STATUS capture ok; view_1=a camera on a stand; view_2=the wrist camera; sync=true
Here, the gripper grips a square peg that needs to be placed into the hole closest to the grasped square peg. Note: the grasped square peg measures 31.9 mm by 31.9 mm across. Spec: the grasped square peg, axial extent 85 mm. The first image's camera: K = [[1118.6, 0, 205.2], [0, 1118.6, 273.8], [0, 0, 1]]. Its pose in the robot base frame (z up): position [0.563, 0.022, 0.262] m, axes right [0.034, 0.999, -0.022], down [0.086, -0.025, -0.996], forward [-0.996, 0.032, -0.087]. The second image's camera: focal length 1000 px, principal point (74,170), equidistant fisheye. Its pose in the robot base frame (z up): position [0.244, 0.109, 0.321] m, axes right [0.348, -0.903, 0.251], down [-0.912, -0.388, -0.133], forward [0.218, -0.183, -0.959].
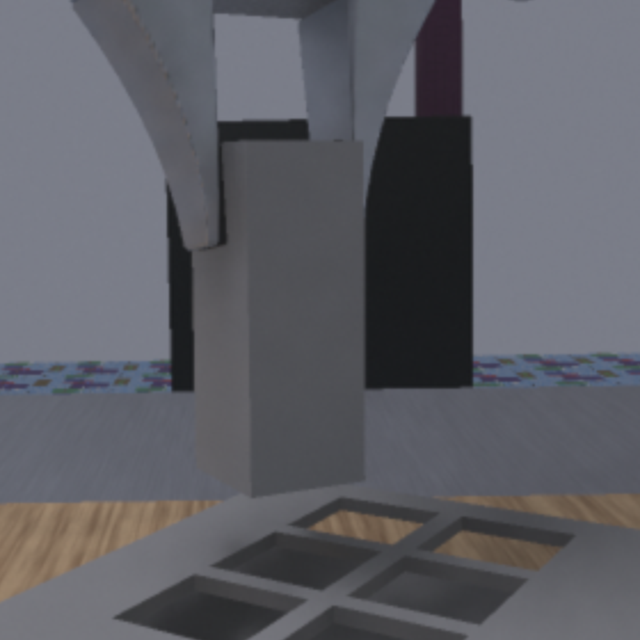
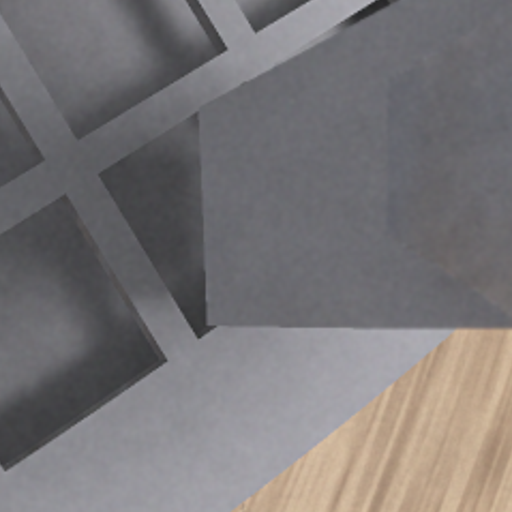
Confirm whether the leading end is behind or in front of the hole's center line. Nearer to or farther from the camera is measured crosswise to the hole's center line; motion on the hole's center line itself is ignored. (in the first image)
behind
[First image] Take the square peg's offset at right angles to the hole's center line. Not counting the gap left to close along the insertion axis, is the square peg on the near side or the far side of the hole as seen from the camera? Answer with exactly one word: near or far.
far
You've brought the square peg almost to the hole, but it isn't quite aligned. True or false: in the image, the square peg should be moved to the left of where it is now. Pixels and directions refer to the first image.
False
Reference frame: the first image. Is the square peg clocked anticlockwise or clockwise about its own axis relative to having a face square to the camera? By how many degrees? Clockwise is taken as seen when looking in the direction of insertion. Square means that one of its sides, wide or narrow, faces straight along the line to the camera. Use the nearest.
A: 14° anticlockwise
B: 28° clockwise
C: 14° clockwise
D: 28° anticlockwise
D
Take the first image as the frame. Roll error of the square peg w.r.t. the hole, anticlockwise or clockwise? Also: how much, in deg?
31° clockwise
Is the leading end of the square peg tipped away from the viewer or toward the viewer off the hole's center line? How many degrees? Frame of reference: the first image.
0°
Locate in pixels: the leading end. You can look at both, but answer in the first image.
(278,474)
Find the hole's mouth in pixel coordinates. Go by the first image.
(296,558)
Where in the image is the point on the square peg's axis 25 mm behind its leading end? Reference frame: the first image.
(277,377)
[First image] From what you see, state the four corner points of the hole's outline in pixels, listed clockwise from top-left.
(208,566), (275,531), (382,551), (322,590)
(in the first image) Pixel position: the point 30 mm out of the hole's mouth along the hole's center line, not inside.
(295,444)
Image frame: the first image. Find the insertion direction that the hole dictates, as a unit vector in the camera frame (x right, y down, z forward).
[0.02, 1.00, 0.09]
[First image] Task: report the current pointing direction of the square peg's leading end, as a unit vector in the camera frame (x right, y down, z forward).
[0.02, 1.00, 0.09]
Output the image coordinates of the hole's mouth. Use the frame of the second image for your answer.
(224,207)
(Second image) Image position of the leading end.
(300,214)
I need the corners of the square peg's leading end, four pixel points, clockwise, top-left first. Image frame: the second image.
(198,107), (382,113), (393,314), (207,325)
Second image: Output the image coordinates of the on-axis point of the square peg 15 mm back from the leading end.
(349,204)
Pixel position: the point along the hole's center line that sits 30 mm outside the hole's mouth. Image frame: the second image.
(305,186)
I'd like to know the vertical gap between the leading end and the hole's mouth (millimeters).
21.8
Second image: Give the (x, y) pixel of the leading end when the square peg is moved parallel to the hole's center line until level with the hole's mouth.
(241,226)
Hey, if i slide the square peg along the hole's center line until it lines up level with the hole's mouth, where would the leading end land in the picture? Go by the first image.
(279,557)
